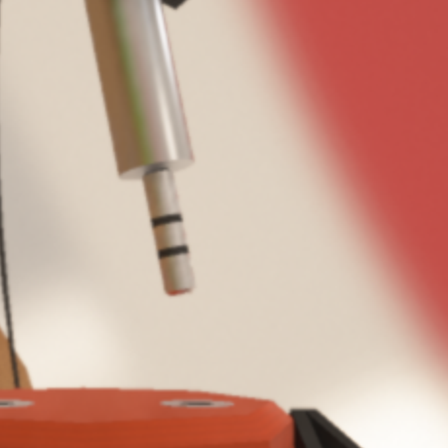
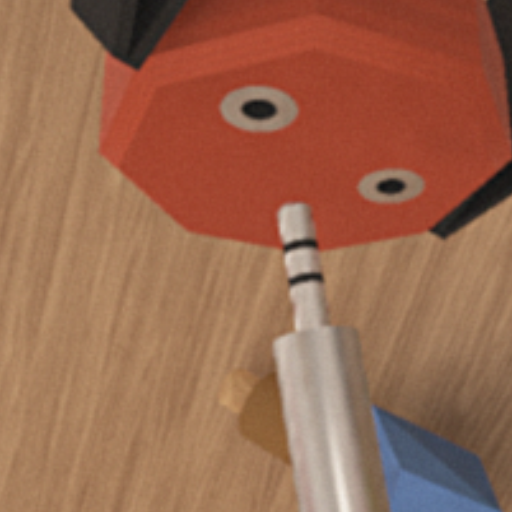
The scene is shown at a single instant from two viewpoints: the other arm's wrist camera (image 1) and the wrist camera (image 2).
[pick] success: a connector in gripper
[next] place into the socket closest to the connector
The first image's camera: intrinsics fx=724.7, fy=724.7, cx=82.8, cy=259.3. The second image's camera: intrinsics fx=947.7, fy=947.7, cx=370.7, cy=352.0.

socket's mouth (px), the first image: (196, 403)
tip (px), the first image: (181, 294)
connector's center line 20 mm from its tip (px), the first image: (145, 118)
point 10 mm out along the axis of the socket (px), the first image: (195, 314)
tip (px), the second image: (293, 206)
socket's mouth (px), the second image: (259, 109)
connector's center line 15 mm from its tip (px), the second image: (317, 348)
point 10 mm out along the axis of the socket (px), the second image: (258, 192)
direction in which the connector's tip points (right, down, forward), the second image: [-0.17, -0.96, 0.22]
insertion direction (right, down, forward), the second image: [-0.04, -0.94, 0.35]
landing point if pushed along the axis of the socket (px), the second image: (292, 105)
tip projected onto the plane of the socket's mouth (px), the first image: (183, 406)
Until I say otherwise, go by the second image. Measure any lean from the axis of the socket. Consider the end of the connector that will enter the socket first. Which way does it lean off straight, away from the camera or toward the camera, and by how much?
Toward the camera, 7°
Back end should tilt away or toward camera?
toward
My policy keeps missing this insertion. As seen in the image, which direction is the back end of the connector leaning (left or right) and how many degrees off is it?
Right, 8 degrees
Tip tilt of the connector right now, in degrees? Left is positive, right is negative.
+8°
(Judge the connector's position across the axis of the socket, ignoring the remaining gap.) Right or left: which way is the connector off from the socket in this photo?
It's off to the right.
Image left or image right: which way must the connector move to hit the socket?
Image left
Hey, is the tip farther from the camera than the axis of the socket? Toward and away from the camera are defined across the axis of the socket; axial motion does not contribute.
no
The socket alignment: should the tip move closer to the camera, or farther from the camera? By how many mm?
0.8 mm farther
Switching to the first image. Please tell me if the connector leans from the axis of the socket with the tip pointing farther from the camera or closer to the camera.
farther
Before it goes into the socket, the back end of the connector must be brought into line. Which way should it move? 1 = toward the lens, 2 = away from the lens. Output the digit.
2
